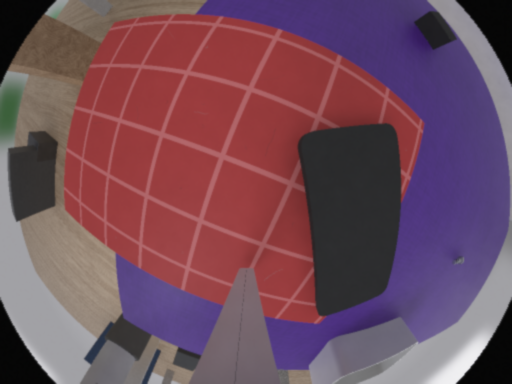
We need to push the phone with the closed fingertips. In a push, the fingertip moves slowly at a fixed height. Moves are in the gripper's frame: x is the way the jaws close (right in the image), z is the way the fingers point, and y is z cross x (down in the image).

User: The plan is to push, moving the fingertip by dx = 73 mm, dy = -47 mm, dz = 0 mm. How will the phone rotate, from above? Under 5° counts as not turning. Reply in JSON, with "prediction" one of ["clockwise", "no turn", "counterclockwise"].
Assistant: {"prediction": "clockwise"}
